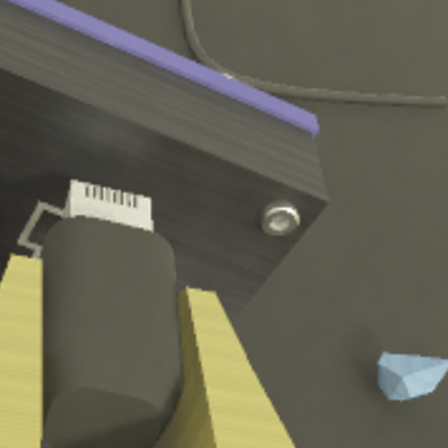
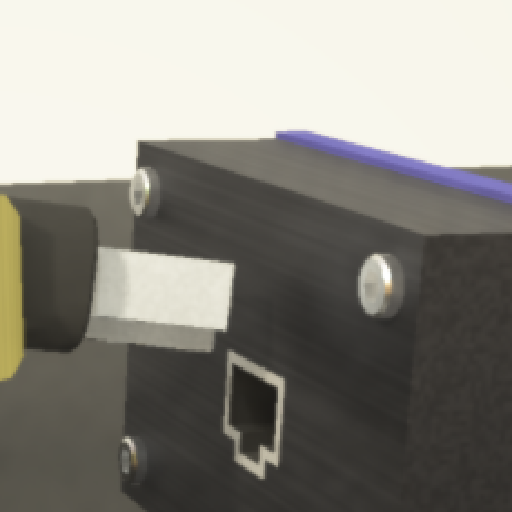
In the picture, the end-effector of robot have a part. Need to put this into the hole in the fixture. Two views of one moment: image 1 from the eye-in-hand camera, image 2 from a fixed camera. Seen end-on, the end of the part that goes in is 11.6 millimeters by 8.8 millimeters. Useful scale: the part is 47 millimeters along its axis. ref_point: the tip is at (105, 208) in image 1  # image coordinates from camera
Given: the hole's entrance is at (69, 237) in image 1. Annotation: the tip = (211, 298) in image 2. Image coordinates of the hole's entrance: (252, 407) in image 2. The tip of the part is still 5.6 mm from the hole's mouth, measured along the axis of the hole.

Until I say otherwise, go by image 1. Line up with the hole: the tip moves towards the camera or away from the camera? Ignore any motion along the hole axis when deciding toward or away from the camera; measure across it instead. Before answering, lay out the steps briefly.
Image 1: tip at (105, 208), hole at (69, 237)
Image 2: tip at (211, 298), hole at (252, 407)
Let g be the gap along the axis, d the offset away from image 1's camera, and s the offset to the right in image 1
s ≈ 5.4 mm
In image 1 it looks -4.5 mm out along the axis: 0.65 g + 0.76 d - 0.02 s = -4.5
In image 2 it looks 3.7 mm out along the axis: 0.91 g - 0.07 d - 0.4 s = 3.7
Solving: g = 5.6 mm, d = -10.6 mm
Answer: Away
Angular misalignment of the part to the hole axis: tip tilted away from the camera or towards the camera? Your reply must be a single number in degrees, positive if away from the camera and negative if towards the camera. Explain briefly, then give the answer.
Tip at (105, 208)
30 mm back along its center line: (103, 333)
If it were straight, that would be at (107, 360)
The difference has a component of 25.4 px towards the camera
At about 5.55 px/mm, that's 25.4 / 5.55 = 4.6 mm
Its back end leans asin(4.6 / 30) = 9° that way, so its tip points away from the camera
Answer: 9
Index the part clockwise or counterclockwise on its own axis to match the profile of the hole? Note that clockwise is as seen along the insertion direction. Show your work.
Across its tip, its midline runs from (67, 199) to (144, 216)
Matched to the hole, that would run from (69, 192) to (141, 223)
So it's rolled about 11° counterclockwise
Answer: Clockwise
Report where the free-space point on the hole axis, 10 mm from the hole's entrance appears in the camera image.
(68, 281)
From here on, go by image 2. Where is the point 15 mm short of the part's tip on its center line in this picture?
(71, 281)
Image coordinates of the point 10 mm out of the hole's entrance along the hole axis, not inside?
(164, 411)
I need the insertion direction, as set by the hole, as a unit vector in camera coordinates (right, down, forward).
[0.96, -0.07, 0.28]
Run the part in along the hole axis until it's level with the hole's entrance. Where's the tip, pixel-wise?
(262, 296)
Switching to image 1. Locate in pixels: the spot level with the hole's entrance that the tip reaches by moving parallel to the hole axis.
(105, 183)
